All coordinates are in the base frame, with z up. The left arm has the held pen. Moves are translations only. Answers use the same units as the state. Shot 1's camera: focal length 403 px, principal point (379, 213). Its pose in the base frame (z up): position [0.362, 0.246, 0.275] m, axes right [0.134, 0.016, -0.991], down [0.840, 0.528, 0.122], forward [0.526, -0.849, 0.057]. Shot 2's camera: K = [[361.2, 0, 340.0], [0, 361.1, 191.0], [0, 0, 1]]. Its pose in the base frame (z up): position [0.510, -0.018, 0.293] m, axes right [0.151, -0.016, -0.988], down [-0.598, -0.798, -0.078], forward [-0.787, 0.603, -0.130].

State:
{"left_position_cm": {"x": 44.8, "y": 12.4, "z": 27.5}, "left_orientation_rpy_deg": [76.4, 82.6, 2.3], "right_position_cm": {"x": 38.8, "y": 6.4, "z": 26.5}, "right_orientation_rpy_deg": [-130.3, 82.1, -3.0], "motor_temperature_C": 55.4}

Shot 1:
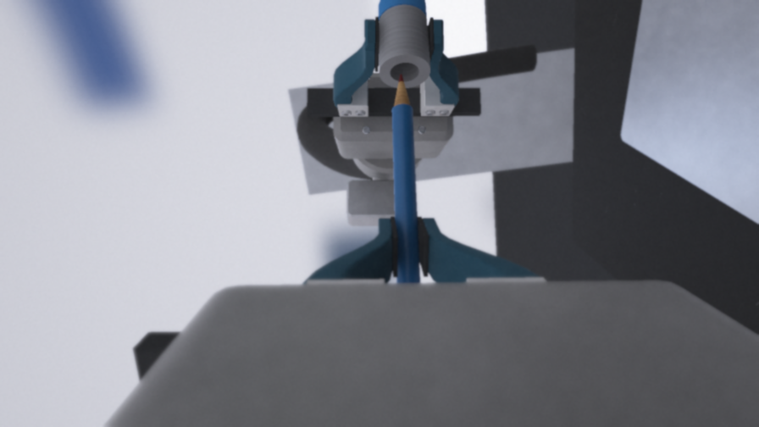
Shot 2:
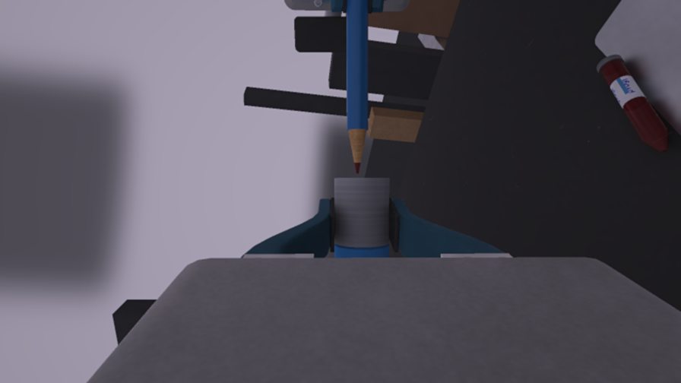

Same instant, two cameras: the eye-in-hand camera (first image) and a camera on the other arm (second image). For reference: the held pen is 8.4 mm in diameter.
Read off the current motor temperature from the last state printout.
55.4 C

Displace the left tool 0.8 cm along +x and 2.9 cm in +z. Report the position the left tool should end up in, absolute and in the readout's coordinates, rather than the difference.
{"x": 45.6, "y": 12.4, "z": 30.4}
